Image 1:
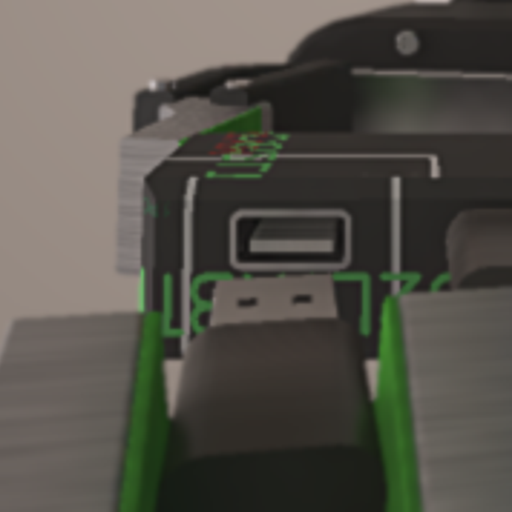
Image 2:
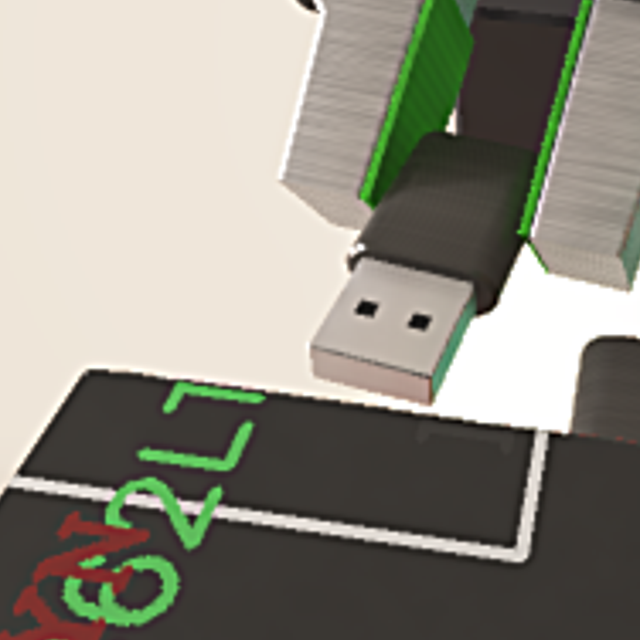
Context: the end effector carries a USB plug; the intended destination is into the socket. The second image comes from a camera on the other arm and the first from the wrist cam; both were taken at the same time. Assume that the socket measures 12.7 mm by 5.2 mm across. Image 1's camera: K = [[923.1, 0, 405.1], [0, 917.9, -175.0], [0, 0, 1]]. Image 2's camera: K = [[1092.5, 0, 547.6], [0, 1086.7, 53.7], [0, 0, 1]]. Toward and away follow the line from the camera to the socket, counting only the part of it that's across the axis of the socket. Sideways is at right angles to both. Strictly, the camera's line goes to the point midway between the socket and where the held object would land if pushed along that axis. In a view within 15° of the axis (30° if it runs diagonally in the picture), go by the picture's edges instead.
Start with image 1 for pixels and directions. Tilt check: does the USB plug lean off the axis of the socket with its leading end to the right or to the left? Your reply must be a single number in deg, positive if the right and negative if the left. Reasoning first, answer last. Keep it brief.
Leading end at (274, 298)
30 mm back along its center line: (273, 488)
If it were straight, that would be at (210, 459)
The difference has a component of 69.2 px to the right
At about 14.08 px/mm, that's 69.2 / 14.08 = 4.9 mm
Its back end leans asin(4.9 / 30) = 9° that way, so its leading end points to the left
Final answer: -9
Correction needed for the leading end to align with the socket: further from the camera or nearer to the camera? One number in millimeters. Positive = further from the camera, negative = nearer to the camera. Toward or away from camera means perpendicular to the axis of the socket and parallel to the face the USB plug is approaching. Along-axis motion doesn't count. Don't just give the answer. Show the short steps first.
Image 1: leading end at (274, 298), socket at (290, 239)
Image 2: leading end at (369, 378), socket at (334, 501)
Let g be the gap along the axis, d the offset away from image 1's camera, and s the offset to the right in image 1
s ≈ 0.8 mm
In image 1 it looks 5.6 mm out along the axis: 0.32 g + 0.95 d - 0.01 s = 5.6
In image 2 it looks 10.5 mm out along the axis: 0.82 g + 0.45 d + 0.35 s = 10.5
Solving: g = 11.3 mm, d = 2.1 mm
Final answer: -2.1
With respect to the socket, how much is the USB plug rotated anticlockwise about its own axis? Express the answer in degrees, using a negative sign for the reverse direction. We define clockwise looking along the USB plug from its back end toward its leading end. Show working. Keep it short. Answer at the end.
Across its leading end, its midline runs from (215, 301) to (332, 294)
Matched to the socket, that would run from (215, 301) to (332, 294)
So it's rolled about 0°
Final answer: 0
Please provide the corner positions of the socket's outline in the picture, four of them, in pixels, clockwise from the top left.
(236, 216), (345, 216), (345, 263), (235, 263)
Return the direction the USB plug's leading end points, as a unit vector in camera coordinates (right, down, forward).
[-0.14, 0.05, 0.99]
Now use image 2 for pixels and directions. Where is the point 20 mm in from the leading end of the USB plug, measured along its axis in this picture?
(447, 231)
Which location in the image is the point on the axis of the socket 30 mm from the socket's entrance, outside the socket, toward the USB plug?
(418, 261)
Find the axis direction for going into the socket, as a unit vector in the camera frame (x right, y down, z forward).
[-0.13, 0.49, -0.86]
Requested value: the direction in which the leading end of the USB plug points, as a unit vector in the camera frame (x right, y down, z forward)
[-0.28, 0.53, -0.80]
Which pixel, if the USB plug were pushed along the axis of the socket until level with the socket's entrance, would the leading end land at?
(331, 482)
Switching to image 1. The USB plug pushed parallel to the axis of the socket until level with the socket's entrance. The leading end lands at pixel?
(289, 260)
